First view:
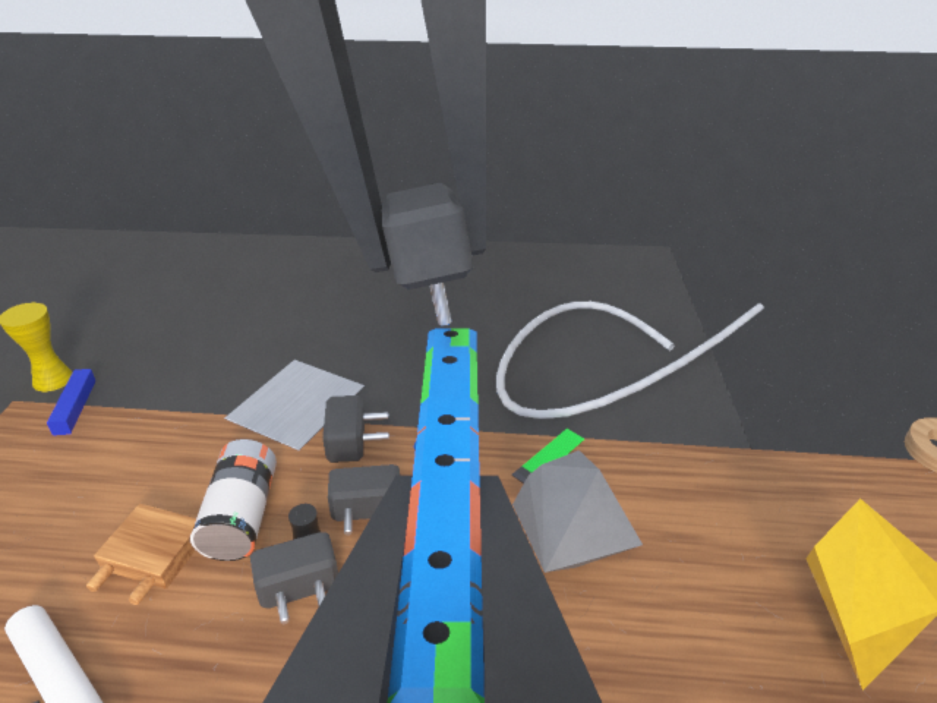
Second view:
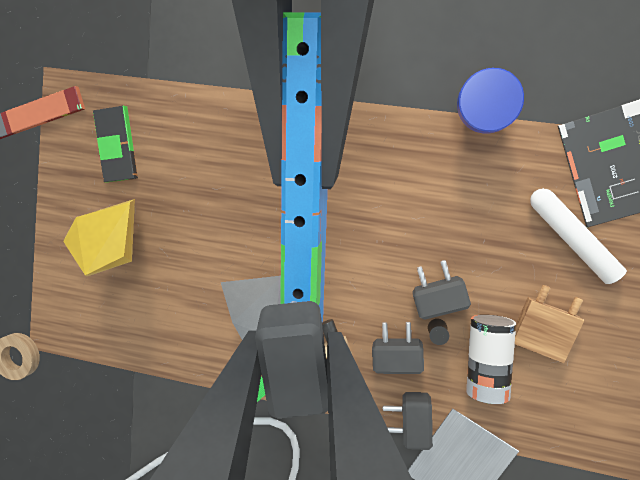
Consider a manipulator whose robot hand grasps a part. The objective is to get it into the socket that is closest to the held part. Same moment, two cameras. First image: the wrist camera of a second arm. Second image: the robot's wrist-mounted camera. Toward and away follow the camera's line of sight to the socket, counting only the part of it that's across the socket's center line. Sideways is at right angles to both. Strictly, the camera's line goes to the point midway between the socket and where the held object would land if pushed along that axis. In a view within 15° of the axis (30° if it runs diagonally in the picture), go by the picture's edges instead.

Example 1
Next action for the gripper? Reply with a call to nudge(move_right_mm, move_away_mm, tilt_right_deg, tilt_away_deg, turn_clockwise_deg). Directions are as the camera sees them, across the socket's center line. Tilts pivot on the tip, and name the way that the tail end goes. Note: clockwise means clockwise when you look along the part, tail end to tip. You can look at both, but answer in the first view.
nudge(2.5, 0.2, 10, -5, 8)
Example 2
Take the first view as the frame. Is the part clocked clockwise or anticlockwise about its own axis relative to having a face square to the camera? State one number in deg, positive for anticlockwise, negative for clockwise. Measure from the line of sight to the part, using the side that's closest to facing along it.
1
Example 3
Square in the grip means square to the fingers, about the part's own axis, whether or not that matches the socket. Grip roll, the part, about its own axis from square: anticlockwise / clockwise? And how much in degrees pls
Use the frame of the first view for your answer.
8° anticlockwise
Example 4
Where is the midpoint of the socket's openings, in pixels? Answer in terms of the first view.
(450,346)
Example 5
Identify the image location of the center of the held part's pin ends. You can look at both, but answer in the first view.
(442,313)
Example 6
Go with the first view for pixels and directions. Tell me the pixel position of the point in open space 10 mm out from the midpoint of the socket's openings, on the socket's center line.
(450,320)
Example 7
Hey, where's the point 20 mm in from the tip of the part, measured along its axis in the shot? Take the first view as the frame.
(430,257)
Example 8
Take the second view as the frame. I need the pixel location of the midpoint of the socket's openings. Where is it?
(297,312)
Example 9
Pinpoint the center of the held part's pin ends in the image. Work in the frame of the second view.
(297,323)
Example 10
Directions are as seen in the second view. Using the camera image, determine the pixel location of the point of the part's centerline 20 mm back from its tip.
(295,347)
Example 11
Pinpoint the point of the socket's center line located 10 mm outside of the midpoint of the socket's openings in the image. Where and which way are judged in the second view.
(293,321)
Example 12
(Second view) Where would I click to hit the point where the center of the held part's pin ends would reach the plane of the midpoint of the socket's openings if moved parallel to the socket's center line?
(302,312)
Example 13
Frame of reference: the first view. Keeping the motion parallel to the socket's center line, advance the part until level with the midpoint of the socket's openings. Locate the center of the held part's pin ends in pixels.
(443,346)
